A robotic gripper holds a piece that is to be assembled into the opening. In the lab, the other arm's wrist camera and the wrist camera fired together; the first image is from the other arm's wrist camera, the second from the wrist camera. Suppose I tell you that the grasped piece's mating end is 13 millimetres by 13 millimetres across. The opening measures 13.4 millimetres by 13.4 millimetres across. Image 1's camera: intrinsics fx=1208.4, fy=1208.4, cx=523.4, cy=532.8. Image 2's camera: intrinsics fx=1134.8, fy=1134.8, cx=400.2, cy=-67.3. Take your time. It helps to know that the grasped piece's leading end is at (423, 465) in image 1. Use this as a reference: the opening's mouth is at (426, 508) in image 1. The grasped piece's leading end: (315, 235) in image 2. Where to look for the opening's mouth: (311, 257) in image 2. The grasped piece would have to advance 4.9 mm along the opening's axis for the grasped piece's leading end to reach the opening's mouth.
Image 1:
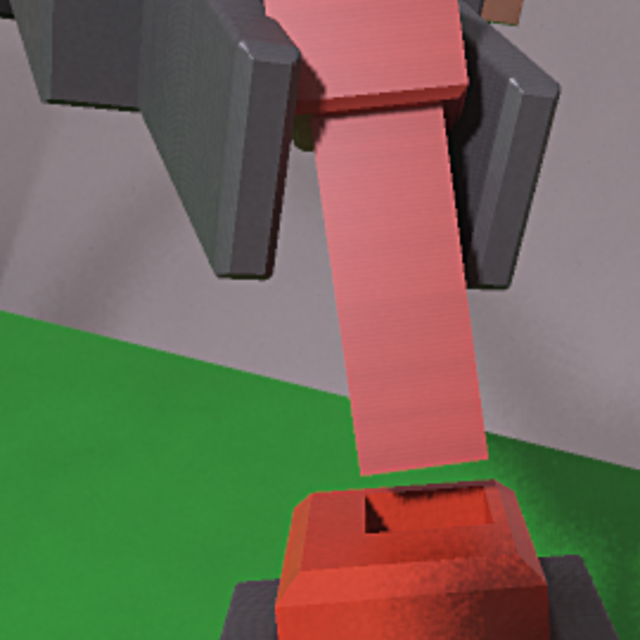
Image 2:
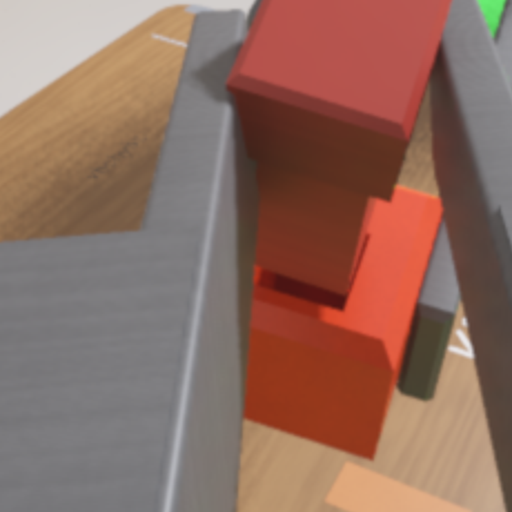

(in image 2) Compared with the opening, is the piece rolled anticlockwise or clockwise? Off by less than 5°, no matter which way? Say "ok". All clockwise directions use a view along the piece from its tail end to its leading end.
ok
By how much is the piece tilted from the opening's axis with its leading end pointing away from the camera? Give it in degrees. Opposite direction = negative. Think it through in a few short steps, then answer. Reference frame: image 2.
If it were straight, the piece would be seen about 37° from end-on
It's seen about 23° from end-on
Its tail end leans 37 - 23 = 14° nearer to the camera, so its leading end points further from the camera
So: 14
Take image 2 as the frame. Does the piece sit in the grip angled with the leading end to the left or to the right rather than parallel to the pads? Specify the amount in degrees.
6° left
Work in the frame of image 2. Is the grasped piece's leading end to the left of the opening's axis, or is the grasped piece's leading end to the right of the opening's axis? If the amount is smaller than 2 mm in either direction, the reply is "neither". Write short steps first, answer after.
Leading end at (315, 235), opening at (311, 257)
Gap along the axis ≈ 4.9 mm
Pushed straight in, it lands at (312, 257)
Its miss has a component of 0.5 px to the right
Scale that way ≈ 7.26 px/mm
Offset = 0.5 / 7.26 = 0.1 mm
So: neither
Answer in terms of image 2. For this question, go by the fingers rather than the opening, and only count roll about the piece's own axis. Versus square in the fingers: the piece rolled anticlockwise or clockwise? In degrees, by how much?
21° clockwise
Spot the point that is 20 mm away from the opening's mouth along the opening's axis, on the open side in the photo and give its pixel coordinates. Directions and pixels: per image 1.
(413, 324)
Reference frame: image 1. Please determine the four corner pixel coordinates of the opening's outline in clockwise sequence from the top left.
(365, 494), (483, 485), (494, 523), (364, 533)
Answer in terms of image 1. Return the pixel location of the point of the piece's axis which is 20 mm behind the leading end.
(397, 276)
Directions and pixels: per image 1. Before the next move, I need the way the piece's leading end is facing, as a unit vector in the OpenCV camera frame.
[0.13, 0.99, 0.11]
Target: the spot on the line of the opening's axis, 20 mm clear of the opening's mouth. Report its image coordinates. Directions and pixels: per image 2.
(324, 162)
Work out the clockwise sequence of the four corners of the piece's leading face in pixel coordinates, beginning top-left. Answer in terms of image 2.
(285, 178), (374, 206), (346, 295), (252, 264)
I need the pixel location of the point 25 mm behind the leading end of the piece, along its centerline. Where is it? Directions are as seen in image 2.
(327, 151)
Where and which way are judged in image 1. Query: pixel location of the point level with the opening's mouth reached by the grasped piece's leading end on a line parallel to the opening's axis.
(426, 508)
